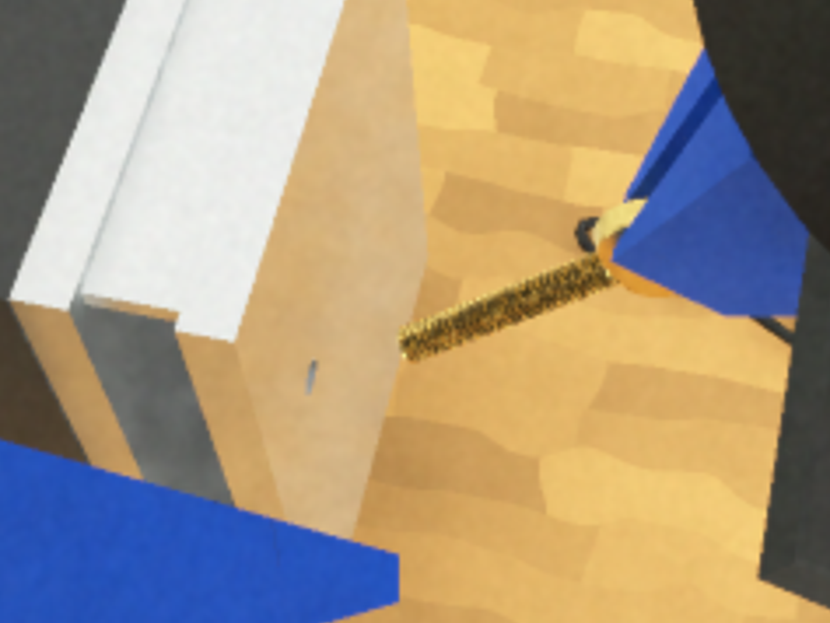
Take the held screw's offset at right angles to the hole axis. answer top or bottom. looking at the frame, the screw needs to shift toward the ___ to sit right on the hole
bottom
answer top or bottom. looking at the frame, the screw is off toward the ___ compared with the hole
top
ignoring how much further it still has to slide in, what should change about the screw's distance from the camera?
make it farther
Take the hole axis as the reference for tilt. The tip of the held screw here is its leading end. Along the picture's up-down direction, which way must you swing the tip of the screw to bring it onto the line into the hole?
Upward
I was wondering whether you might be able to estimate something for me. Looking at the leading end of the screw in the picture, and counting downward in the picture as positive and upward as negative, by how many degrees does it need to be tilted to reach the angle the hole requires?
-28°
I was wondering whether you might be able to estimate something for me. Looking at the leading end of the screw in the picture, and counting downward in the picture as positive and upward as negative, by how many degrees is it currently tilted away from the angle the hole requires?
+28°
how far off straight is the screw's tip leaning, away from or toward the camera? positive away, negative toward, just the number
+20°
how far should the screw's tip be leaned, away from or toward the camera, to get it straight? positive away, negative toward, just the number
-20°
